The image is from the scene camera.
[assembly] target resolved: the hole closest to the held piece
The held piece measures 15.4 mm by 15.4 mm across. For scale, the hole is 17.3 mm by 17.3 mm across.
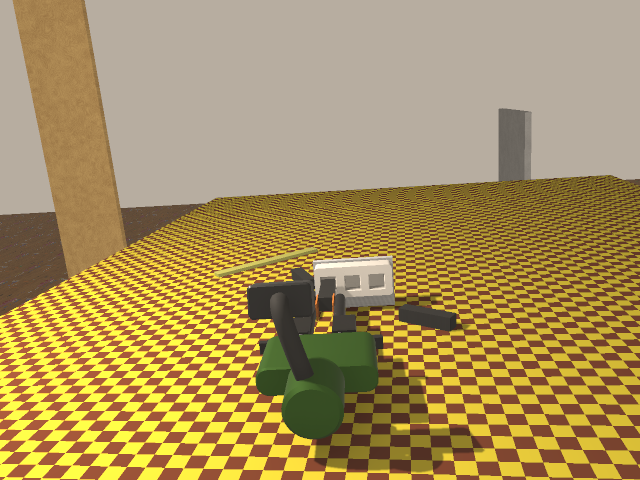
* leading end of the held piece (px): (328, 285)
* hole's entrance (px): (328, 284)
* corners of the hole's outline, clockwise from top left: (320, 277), (335, 276), (336, 291), (321, 291)
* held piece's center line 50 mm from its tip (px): (326, 300)
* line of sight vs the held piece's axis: 19°
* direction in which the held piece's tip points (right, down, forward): [0.06, -0.24, 0.97]
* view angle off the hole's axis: 19°
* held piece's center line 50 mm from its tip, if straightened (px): (326, 300)
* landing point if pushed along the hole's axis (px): (328, 284)

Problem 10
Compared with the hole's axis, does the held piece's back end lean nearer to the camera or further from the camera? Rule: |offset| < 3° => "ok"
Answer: ok

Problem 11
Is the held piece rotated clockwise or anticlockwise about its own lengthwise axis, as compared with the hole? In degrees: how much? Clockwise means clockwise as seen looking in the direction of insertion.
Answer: 0°

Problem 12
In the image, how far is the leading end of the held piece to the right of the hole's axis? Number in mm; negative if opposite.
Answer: 0.1

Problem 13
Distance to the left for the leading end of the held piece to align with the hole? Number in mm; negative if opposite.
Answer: 0.1
